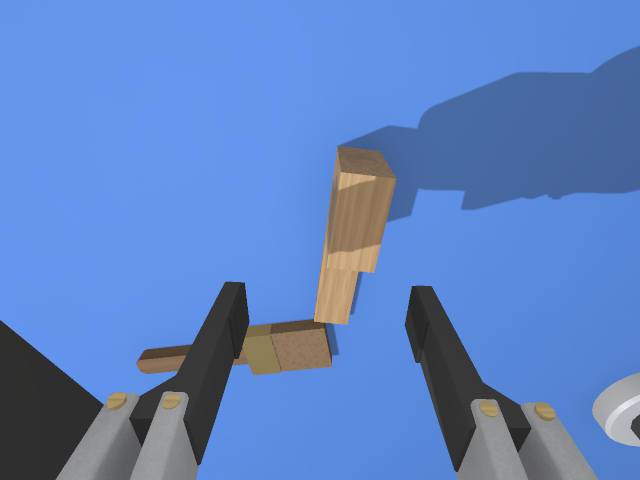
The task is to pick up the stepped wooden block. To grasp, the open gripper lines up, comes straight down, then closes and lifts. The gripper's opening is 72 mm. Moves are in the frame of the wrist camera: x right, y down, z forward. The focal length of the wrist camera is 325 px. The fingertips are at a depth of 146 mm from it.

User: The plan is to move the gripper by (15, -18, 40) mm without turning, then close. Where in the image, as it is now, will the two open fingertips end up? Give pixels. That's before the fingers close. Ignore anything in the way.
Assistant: (289, 257) and (415, 259)

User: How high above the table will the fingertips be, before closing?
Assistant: 49 mm

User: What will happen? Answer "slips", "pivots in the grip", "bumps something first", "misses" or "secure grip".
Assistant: secure grip

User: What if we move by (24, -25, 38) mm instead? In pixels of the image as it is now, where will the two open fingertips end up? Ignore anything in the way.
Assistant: (304, 246) and (431, 248)

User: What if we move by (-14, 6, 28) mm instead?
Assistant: (234, 303) and (368, 306)

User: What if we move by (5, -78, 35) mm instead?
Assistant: (270, 149) and (399, 152)

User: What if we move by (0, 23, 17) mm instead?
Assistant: (255, 341) and (398, 345)

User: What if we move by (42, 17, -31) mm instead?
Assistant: (346, 367) and (551, 372)

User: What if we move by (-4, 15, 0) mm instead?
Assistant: (239, 335) and (399, 338)

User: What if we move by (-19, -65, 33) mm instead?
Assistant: (226, 172) and (356, 175)

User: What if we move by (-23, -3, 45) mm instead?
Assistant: (226, 283) and (348, 285)
